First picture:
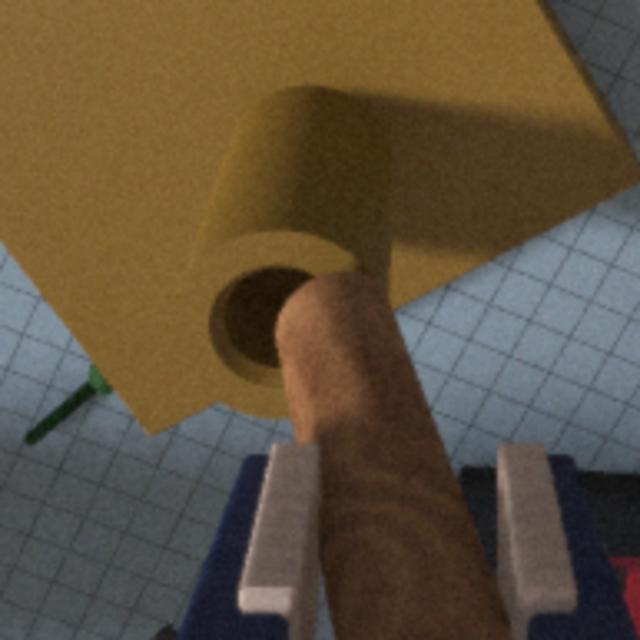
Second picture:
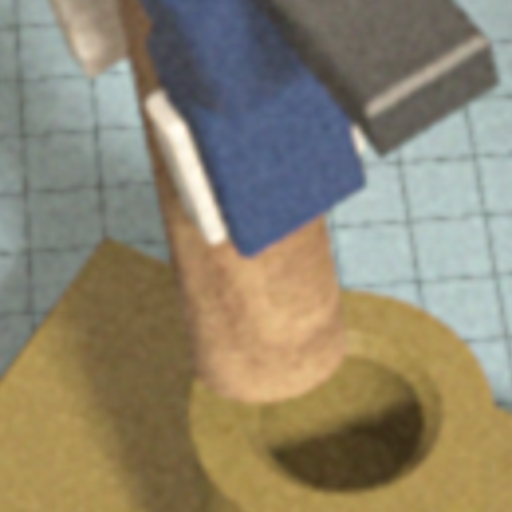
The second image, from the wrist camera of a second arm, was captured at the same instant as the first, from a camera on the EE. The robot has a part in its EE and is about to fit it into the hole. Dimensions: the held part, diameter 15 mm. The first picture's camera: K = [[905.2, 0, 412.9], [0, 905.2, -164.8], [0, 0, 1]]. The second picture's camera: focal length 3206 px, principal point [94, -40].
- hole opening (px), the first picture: [280, 327]
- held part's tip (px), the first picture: [334, 323]
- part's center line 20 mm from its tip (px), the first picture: [371, 455]
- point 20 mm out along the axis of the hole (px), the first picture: [256, 459]
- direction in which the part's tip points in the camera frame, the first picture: [-0.28, -0.20, 0.94]
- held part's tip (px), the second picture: [269, 349]
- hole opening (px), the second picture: [341, 410]
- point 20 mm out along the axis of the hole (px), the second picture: [341, 280]
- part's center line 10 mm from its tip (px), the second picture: [253, 266]
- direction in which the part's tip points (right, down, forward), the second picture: [0.18, 0.83, 0.52]
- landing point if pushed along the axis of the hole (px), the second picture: [270, 371]
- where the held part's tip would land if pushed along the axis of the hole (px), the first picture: [336, 304]

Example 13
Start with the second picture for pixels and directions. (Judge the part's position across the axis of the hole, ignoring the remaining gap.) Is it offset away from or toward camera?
Away

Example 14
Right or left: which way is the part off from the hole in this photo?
It's off to the left.

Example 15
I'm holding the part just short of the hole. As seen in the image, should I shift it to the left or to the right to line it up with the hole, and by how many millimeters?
To the right, 6.7 mm

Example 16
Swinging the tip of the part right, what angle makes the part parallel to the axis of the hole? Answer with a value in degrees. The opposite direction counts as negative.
-7

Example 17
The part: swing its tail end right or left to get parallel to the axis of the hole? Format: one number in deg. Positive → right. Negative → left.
7

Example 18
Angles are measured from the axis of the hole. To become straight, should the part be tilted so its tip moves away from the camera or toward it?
It should be tilted so its tip moves away from the camera.

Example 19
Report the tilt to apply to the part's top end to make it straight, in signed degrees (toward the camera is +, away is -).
+14°
